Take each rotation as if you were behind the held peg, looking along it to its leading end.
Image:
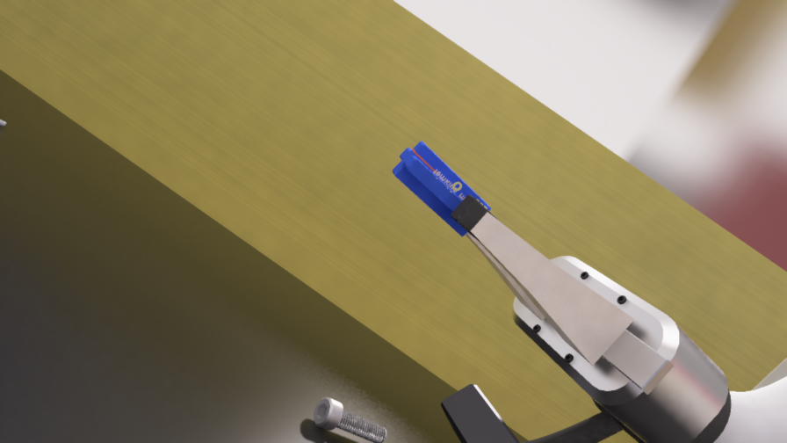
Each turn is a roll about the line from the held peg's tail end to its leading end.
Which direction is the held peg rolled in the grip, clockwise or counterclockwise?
counterclockwise
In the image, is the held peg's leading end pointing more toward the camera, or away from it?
toward
